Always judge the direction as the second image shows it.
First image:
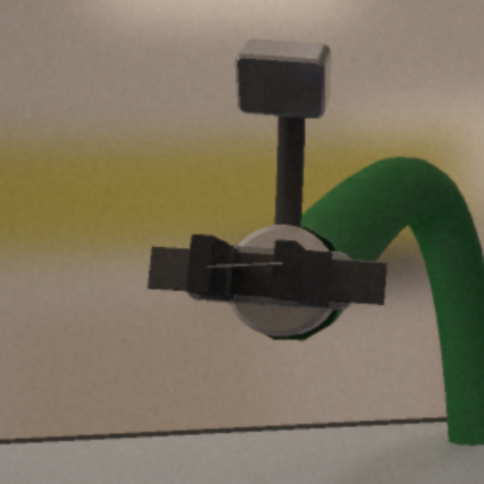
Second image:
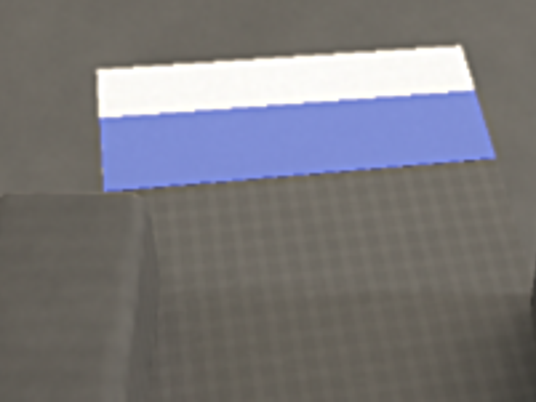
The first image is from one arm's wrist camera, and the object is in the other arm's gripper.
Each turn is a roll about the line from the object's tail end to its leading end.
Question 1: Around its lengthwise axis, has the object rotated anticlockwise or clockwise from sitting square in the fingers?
Clockwise
